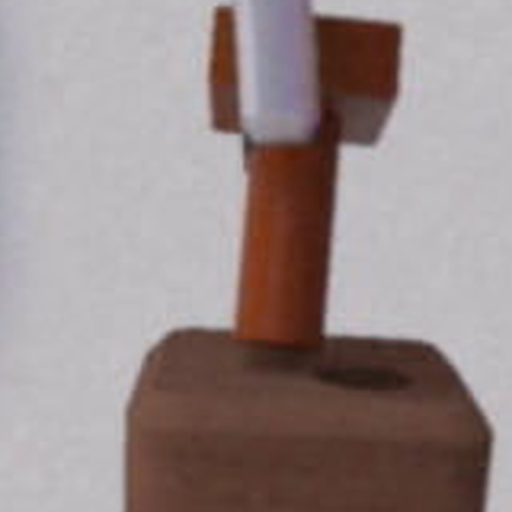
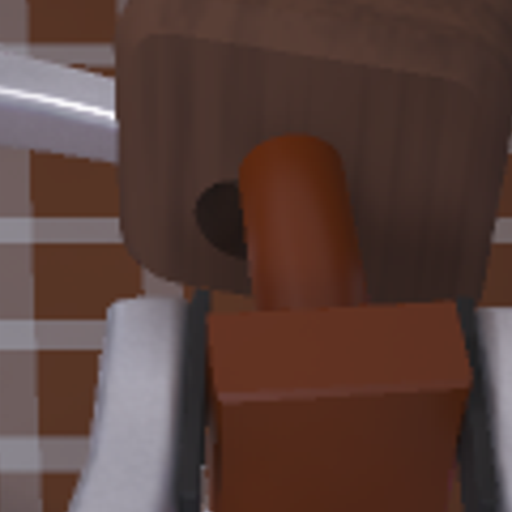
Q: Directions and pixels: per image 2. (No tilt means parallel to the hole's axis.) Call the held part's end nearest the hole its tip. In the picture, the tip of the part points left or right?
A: left
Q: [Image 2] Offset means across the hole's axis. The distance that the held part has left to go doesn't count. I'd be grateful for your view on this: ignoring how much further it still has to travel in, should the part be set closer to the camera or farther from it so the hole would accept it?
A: farther
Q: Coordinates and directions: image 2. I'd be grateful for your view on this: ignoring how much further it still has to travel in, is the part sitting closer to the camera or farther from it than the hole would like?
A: closer
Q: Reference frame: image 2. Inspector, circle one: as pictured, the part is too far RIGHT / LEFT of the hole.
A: Right
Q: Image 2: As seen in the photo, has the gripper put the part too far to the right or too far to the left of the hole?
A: It has put it too far to the right.
